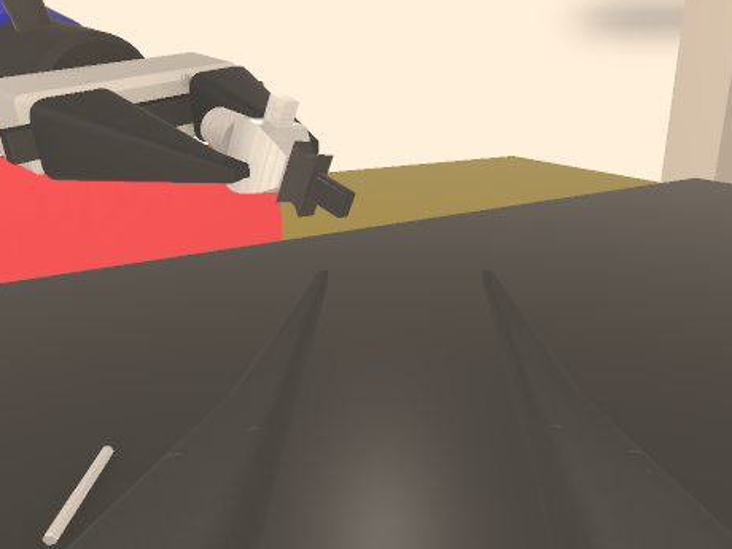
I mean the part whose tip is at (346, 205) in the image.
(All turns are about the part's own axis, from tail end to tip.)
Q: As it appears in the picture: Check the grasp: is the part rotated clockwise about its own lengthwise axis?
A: yes
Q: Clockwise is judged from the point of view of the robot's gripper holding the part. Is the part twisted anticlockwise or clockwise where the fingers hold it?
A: anticlockwise
